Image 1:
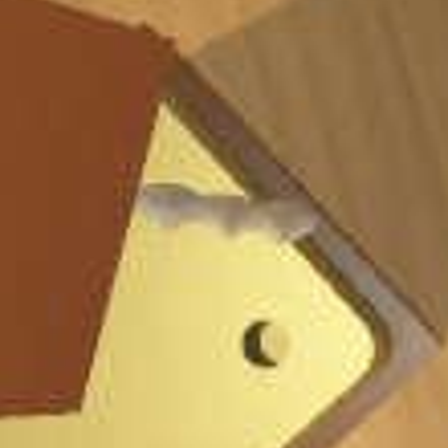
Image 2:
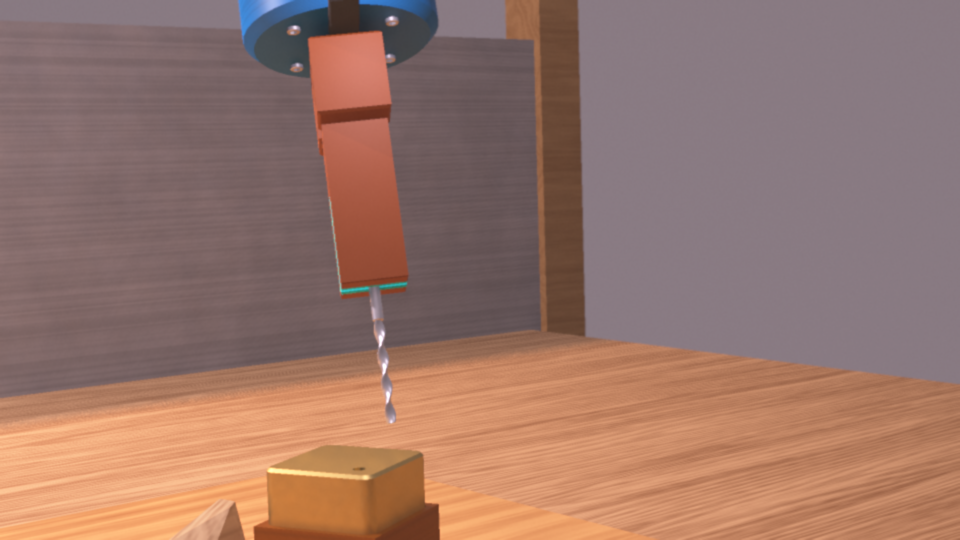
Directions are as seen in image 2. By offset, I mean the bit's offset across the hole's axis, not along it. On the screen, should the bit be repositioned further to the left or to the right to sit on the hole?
It should be repositioned further to the left.

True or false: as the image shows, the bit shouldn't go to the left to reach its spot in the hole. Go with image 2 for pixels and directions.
False

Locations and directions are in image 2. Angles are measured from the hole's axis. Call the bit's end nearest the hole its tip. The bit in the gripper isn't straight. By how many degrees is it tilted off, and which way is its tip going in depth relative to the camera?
19°, tip toward the camera

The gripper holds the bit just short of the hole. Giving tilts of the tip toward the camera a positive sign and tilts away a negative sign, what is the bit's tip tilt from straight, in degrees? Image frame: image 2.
+19°

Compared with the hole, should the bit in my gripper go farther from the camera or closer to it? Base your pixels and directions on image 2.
It should go farther from the camera.

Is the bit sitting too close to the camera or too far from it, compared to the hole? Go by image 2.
Too close

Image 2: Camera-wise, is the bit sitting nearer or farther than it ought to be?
nearer

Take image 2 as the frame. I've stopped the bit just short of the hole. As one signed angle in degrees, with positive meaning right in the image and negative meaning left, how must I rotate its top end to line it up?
5°

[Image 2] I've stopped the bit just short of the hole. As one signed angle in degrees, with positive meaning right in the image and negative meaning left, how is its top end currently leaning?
-5°

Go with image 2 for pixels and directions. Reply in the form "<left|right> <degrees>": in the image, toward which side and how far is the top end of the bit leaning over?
left 5
